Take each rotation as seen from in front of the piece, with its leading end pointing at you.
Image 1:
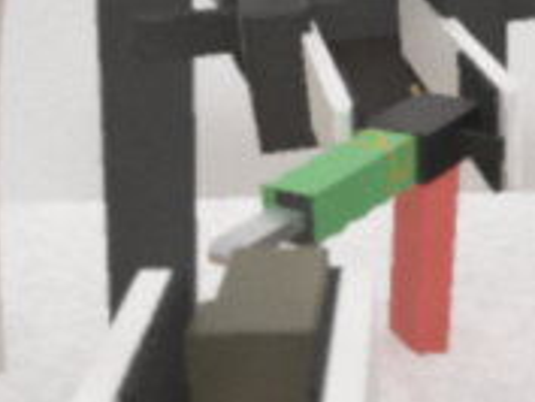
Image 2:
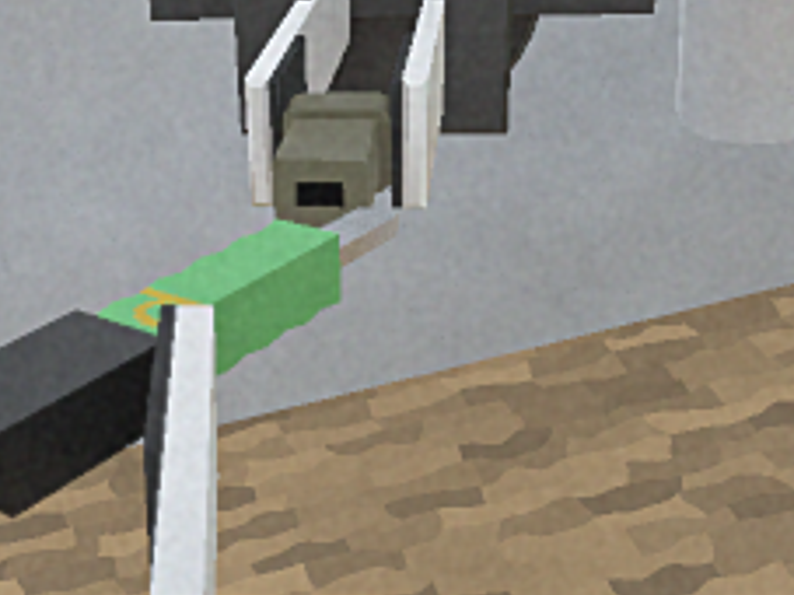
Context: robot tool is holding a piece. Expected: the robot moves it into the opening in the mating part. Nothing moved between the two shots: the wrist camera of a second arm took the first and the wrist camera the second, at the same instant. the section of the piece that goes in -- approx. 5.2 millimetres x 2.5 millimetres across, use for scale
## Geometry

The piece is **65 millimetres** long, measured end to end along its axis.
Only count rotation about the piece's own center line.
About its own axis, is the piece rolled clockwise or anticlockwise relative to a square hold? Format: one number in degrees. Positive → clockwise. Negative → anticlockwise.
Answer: 4

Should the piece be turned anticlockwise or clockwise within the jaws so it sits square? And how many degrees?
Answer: Anticlockwise, 4°

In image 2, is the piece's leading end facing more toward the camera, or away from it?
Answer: Away
